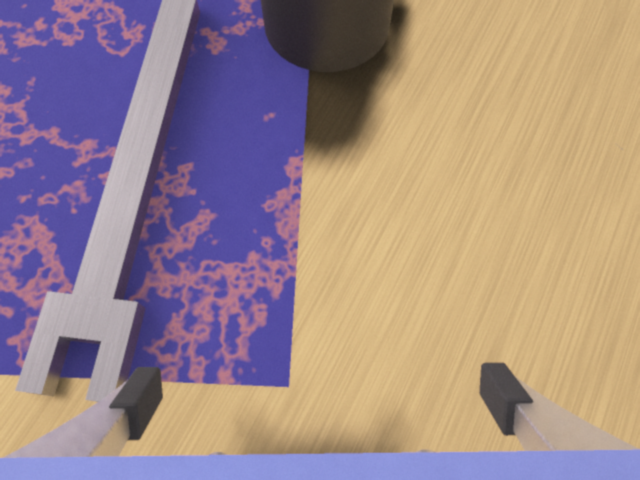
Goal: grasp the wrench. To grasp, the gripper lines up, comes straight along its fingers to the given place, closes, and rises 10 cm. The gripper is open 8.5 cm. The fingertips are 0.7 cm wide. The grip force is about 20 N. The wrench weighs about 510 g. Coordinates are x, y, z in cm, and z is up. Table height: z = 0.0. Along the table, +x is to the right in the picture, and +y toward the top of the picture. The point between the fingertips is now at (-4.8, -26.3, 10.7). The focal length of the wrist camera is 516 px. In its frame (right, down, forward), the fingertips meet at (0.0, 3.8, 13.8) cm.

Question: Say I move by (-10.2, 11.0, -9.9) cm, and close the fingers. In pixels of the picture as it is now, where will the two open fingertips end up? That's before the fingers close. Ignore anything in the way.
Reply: (46, 187) and (208, 185)

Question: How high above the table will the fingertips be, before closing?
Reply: 0.8 cm

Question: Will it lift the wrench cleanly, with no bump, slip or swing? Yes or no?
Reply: Yes

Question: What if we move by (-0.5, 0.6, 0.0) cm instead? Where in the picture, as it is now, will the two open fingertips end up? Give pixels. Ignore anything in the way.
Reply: (147, 361) and (459, 357)

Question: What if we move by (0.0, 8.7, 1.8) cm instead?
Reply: (177, 72) and (463, 68)

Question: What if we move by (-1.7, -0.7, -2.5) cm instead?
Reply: (128, 416) and (403, 412)

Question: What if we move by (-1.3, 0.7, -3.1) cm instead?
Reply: (152, 372) and (411, 369)

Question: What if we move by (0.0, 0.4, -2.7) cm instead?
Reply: (187, 379) and (453, 376)
